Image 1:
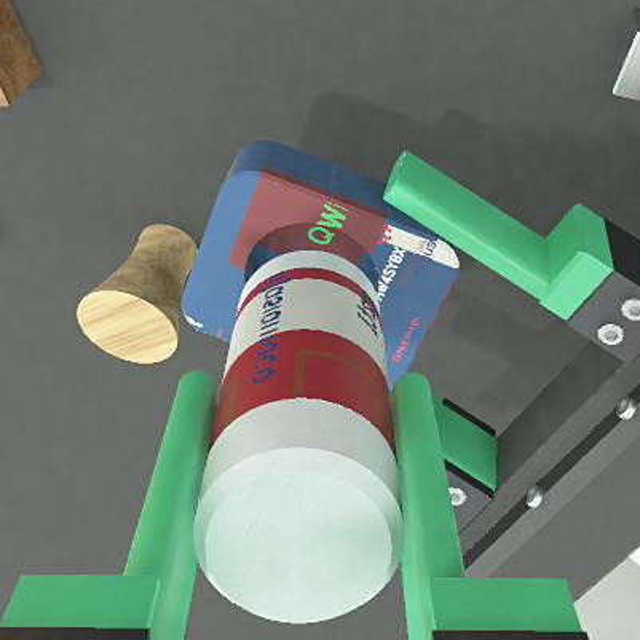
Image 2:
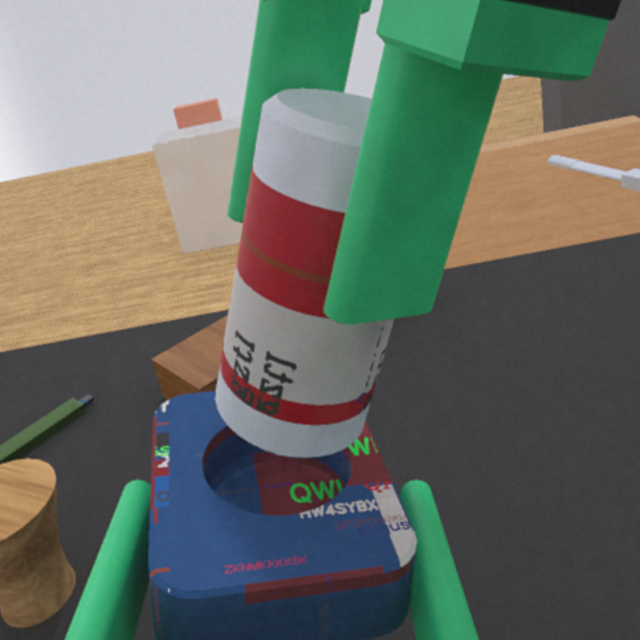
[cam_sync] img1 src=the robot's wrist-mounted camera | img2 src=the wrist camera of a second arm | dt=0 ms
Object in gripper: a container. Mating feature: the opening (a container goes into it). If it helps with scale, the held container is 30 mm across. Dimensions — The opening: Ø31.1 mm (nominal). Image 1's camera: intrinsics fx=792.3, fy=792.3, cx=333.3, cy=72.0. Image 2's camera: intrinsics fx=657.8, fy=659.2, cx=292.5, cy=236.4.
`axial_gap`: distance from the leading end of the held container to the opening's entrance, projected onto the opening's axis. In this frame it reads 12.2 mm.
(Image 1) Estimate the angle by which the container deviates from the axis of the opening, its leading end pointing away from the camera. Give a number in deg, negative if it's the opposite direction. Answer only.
8

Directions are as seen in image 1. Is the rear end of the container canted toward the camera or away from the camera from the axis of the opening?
toward

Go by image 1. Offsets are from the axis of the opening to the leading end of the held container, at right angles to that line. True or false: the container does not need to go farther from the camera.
False

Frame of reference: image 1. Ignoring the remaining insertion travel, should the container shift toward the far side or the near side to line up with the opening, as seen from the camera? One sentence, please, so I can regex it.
It should shift toward the far side.

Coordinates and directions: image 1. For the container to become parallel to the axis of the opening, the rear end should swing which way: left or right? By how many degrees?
left, 5 degrees

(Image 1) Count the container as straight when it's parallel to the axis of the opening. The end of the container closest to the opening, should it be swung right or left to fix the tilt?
It should be swung right.
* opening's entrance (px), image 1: (310, 281)
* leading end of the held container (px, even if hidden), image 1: (309, 309)
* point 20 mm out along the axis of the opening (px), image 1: (297, 340)
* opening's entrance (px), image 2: (277, 458)
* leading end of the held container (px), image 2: (289, 410)
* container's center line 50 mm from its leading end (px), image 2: (340, 175)
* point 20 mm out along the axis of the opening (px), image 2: (278, 376)
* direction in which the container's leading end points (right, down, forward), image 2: [-0.18, 0.90, 0.40]
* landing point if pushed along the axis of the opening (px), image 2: (288, 460)
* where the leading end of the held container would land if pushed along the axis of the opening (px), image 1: (316, 275)
